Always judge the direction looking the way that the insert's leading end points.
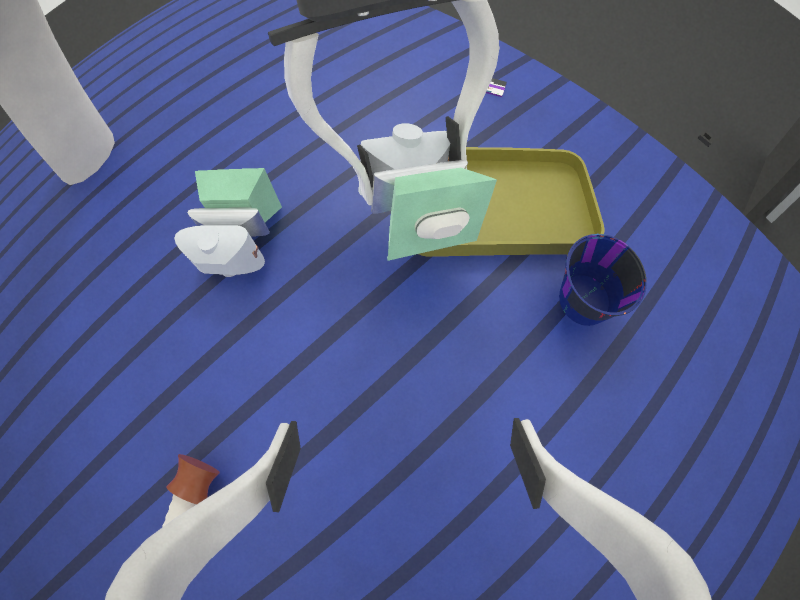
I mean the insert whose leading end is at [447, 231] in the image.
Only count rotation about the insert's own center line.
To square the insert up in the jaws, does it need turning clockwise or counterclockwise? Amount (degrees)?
11° clockwise
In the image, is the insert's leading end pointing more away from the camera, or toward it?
Toward
